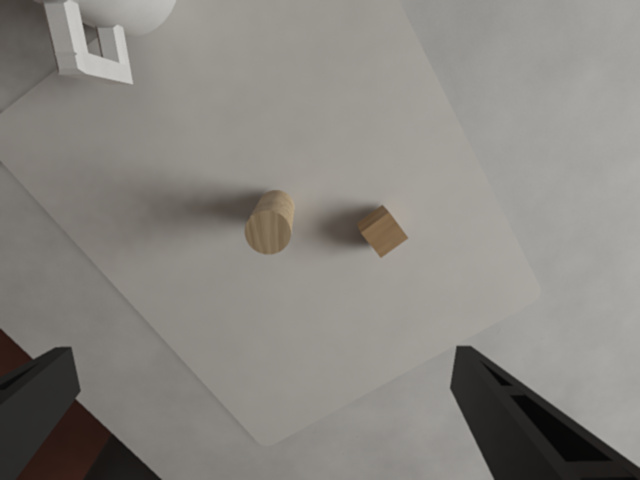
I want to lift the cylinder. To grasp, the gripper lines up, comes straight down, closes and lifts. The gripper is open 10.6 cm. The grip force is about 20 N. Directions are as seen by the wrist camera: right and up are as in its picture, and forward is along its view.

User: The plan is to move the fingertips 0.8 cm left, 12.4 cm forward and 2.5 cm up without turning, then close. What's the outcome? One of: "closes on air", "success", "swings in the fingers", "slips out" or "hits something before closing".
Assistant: closes on air
